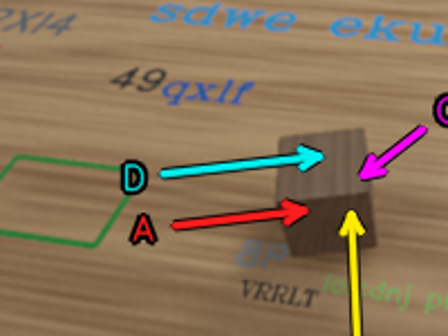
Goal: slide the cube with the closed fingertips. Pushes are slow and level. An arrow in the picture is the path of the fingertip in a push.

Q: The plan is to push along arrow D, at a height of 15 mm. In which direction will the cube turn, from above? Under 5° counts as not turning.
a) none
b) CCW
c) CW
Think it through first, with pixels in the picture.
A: The push goes from (163, 173) to (318, 156).
In the picture, it goes mostly right.
The center of mass is at (328, 192). Projected to the push's height, it's at (326, 184).
The push's line passes above the center of mass.
Pushing right, above the center of mass, turns it clockwise.
Answer: c
